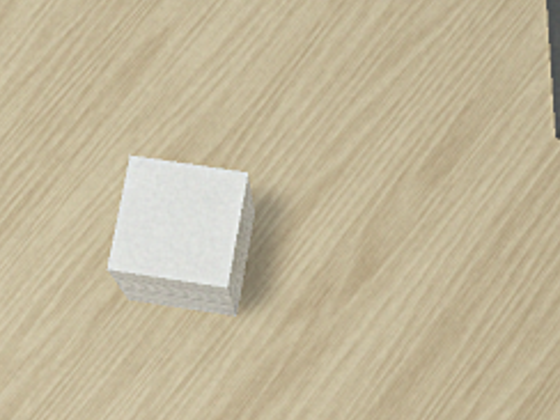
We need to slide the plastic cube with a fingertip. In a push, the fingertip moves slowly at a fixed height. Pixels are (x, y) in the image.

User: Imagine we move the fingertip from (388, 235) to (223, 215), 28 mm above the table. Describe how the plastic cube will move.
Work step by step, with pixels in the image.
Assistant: In the image, it goes mostly left.
The center of mass is at (185, 239). Projected to the push's height, it's at (181, 229).
The push's line passes above the center of mass.
Pushing left, above the center of mass, turns it counterclockwise.
Answer: It slides, and turns counterclockwise by about 10° (seen from above).
